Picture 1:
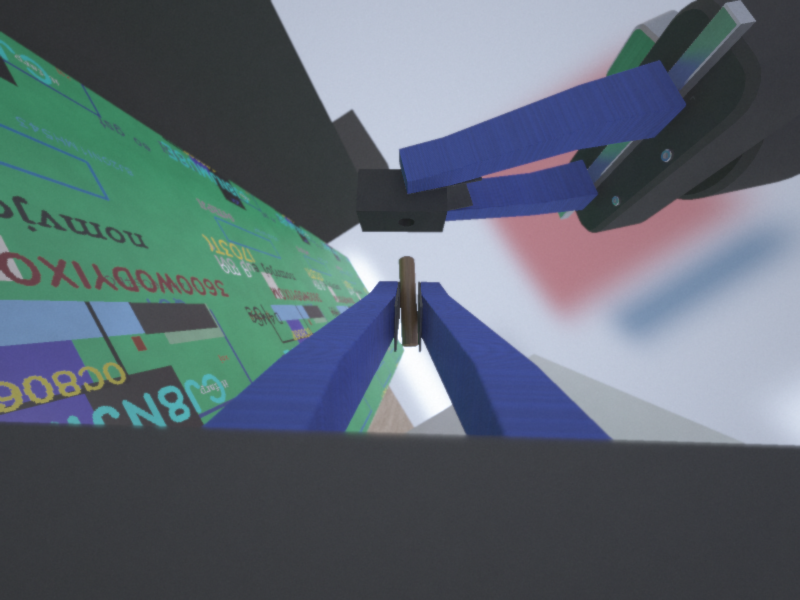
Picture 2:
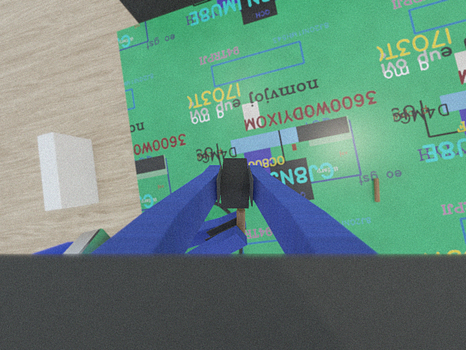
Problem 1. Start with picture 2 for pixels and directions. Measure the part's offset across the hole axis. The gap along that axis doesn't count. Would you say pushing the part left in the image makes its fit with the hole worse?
No
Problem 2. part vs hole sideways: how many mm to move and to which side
5 mm, left
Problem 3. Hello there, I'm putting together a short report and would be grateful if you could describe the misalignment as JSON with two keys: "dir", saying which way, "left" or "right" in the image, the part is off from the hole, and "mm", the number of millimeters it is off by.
{"dir": "right", "mm": 5}
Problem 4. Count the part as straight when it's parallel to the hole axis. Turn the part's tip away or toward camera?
toward
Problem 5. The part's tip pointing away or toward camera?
away
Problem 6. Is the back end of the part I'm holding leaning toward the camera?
Yes.
